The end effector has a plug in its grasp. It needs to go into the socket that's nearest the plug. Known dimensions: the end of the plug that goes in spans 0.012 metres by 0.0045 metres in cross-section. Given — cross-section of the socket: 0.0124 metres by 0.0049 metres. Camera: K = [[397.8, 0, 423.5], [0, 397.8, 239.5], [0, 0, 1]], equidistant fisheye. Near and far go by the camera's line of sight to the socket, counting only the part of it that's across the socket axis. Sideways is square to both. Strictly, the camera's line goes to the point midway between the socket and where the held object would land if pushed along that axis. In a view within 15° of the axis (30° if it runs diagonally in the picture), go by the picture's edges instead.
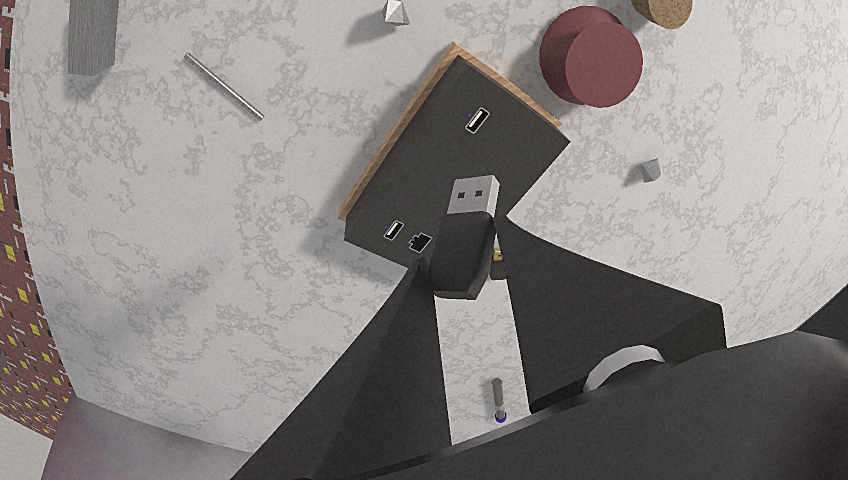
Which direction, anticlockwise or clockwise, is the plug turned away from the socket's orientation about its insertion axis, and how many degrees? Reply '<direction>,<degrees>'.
clockwise,25.0
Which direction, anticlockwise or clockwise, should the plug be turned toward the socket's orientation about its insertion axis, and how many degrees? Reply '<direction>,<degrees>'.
anticlockwise,25.0
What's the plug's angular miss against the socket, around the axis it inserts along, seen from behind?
25.0 degrees clockwise
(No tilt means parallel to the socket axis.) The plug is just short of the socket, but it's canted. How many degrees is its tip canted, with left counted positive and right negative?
-30.4°
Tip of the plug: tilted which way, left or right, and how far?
30.4° to the right
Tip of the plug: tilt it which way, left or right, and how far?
30.4° to the left
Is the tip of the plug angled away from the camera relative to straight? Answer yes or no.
no
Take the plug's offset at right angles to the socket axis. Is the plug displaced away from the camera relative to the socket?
No
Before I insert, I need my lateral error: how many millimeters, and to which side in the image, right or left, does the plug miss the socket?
10.4 mm, left
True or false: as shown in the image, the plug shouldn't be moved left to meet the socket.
True
